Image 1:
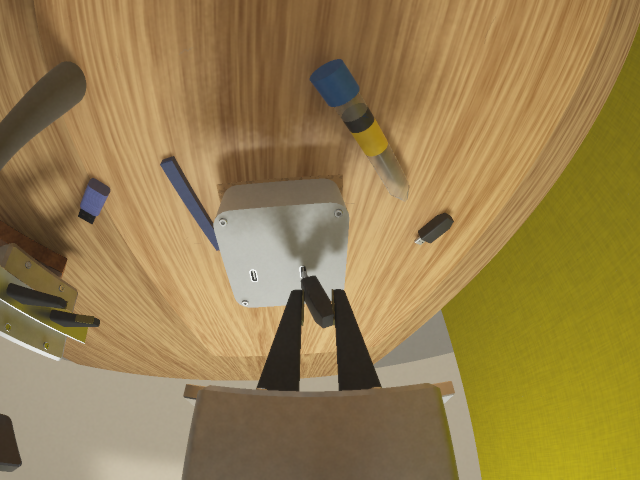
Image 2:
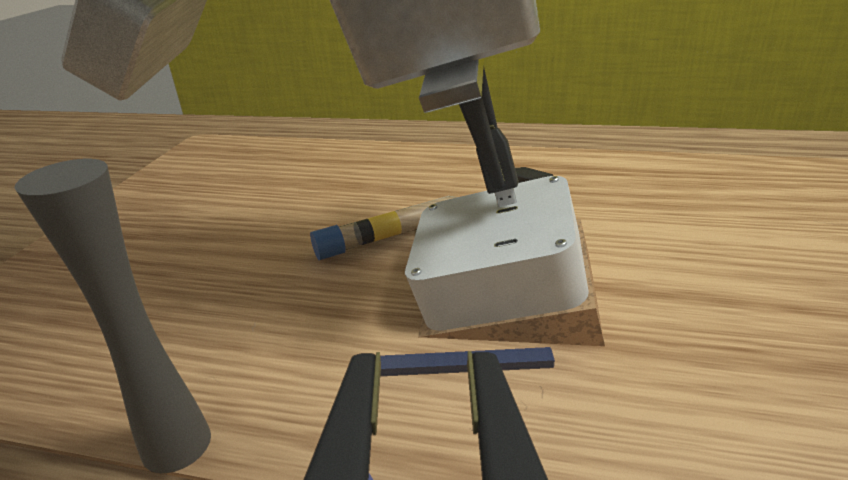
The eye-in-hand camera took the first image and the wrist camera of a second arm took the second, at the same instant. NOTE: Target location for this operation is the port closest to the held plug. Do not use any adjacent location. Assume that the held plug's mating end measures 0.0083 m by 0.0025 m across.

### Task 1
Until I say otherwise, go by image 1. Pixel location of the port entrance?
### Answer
[303, 272]

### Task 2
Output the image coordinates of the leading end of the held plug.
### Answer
[303, 276]

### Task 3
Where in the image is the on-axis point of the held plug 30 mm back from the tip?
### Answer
[326, 318]

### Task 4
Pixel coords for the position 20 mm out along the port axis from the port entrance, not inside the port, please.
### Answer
[306, 300]

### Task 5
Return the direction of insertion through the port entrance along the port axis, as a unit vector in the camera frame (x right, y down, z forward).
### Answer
[-0.11, -0.60, 0.79]

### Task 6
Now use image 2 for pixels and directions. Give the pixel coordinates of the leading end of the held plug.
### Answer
[507, 204]

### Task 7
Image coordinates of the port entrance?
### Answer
[507, 209]

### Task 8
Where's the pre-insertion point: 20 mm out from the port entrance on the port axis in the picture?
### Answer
[494, 168]

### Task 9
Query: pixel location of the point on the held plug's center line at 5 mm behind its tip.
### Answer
[504, 193]

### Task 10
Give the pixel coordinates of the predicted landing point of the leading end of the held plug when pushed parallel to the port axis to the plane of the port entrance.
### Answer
[509, 209]

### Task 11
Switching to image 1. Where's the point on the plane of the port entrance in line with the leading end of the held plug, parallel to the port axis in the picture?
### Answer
[303, 273]

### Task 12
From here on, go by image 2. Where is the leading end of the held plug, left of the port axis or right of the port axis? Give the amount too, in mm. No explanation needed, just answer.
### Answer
right, 0.9 mm

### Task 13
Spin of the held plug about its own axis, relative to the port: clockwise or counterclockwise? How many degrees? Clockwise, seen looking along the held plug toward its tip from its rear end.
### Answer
clockwise, 0.2°

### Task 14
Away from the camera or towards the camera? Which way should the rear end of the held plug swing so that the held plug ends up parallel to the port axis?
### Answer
towards

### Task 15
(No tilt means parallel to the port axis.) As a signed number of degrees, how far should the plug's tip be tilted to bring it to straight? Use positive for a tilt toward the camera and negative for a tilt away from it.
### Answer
-15.6°
